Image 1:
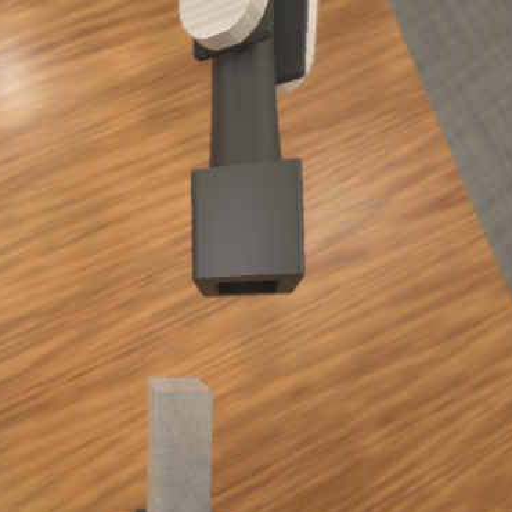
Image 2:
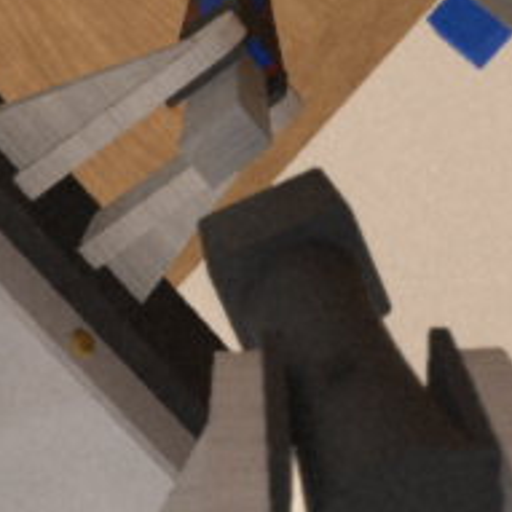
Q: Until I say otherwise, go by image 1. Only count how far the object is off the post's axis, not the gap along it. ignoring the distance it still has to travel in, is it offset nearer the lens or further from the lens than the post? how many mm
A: further from the lens, 3.0 mm

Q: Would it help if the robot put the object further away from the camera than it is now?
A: No

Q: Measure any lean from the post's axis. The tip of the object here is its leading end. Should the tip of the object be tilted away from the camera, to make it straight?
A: Yes

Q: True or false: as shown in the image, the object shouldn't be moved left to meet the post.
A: False

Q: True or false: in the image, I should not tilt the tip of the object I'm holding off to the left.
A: False
